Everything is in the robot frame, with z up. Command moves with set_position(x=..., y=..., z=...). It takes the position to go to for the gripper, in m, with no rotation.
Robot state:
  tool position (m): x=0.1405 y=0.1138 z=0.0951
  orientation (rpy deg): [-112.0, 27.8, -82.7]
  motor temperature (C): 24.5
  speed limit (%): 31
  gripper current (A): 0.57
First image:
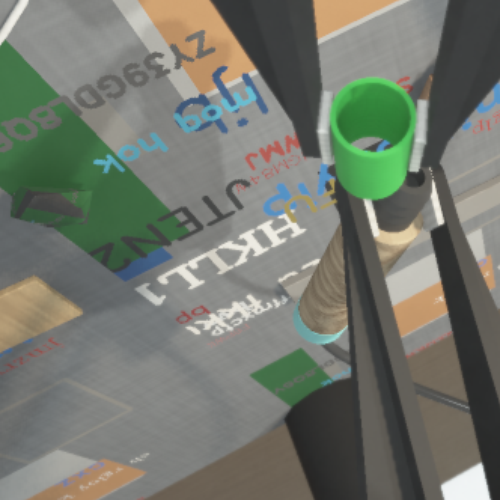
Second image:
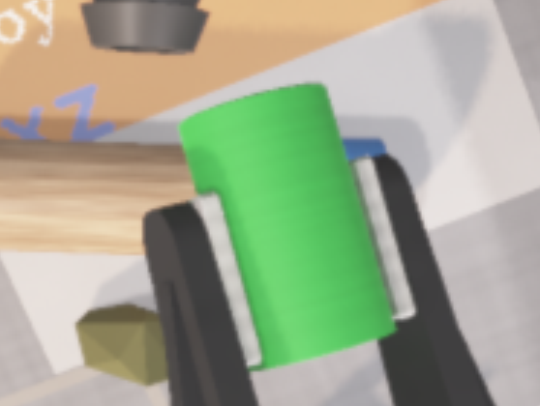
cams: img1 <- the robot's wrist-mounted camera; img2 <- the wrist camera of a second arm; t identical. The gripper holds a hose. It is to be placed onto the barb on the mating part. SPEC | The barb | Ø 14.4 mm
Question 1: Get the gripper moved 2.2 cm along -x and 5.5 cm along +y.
set_position(x=0.1185, y=0.1688, z=0.0951)
